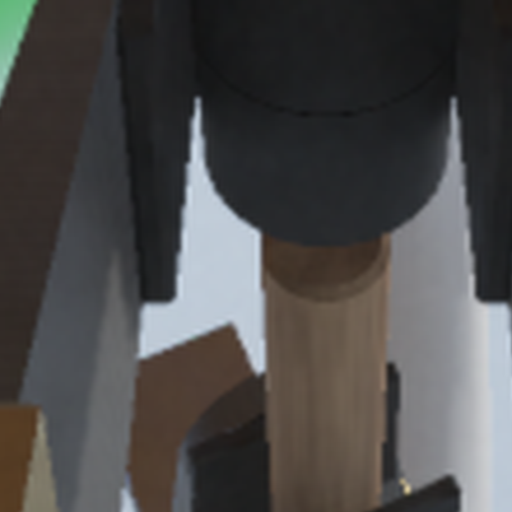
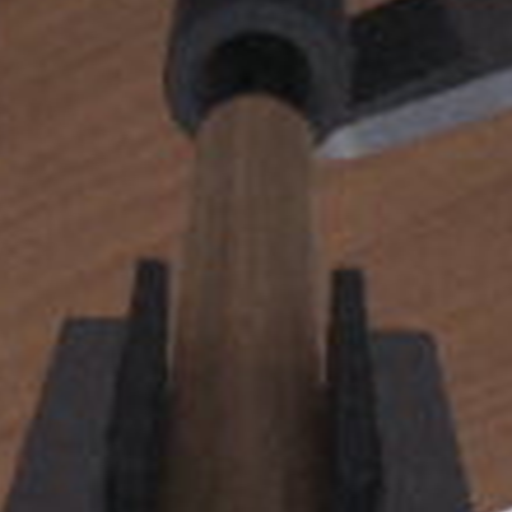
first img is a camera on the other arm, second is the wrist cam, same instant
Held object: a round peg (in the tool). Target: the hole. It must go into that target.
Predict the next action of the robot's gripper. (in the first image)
It's lined up and straight, so slide it straight in.
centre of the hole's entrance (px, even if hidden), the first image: [325, 144]
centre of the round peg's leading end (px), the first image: [325, 236]
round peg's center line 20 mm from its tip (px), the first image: [325, 384]
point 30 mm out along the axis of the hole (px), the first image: [325, 380]
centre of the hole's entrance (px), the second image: [257, 86]
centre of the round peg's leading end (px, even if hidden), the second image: [255, 143]
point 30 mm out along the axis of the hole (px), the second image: [249, 274]
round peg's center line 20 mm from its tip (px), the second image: [249, 279]
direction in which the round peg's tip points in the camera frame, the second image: [0.03, -0.53, 0.85]
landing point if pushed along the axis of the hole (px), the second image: [257, 86]
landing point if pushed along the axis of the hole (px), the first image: [325, 144]
